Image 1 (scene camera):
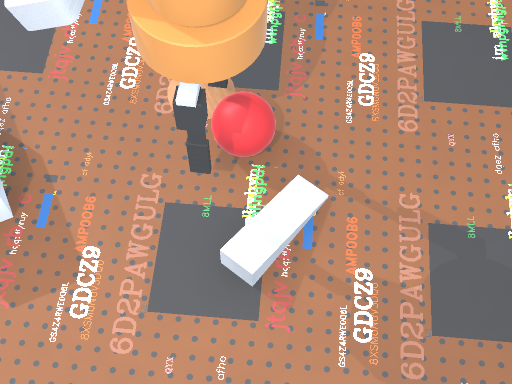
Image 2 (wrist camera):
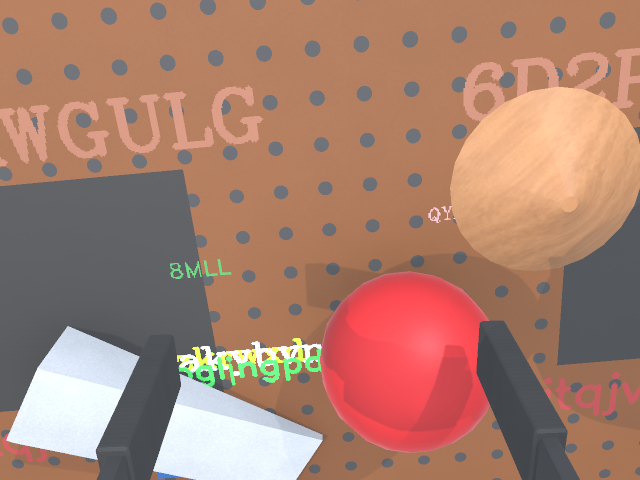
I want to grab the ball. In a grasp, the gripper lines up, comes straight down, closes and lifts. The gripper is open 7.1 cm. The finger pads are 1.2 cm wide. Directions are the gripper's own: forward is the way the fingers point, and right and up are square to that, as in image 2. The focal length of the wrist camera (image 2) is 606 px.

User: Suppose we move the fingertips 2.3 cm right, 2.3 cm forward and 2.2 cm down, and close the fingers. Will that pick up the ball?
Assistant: Yes

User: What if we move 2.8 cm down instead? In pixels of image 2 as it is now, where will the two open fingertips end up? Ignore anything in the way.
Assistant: (192, 453) and (470, 442)

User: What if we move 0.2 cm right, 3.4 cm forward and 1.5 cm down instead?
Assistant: (214, 337) and (452, 327)

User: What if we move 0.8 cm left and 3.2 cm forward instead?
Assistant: (174, 297) and (422, 287)

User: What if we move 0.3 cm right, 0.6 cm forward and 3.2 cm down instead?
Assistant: (209, 448) and (476, 437)

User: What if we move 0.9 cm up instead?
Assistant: (172, 326) and (479, 313)

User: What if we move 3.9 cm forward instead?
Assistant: (204, 285) and (443, 275)
